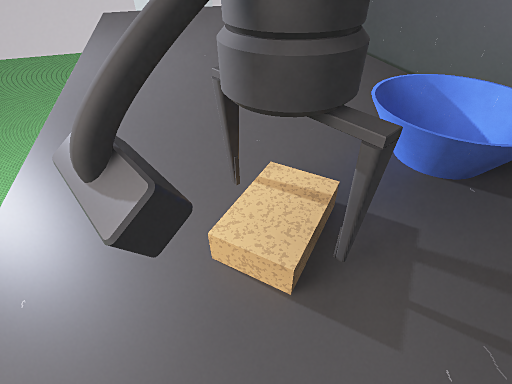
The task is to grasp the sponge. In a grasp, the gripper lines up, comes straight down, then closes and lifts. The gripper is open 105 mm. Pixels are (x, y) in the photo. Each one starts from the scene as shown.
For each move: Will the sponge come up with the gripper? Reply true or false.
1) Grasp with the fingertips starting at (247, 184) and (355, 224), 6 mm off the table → true
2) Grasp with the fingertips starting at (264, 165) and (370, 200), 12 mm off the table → false
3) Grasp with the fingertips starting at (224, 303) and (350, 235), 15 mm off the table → false
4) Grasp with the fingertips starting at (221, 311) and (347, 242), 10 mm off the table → false
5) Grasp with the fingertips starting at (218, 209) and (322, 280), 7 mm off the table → true
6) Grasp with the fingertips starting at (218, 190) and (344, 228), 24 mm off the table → true
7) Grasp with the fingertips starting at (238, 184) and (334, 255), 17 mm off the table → true
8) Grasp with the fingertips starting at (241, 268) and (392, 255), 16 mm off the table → false
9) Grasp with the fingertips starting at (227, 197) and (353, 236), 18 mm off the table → true
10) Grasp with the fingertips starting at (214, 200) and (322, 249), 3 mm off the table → true
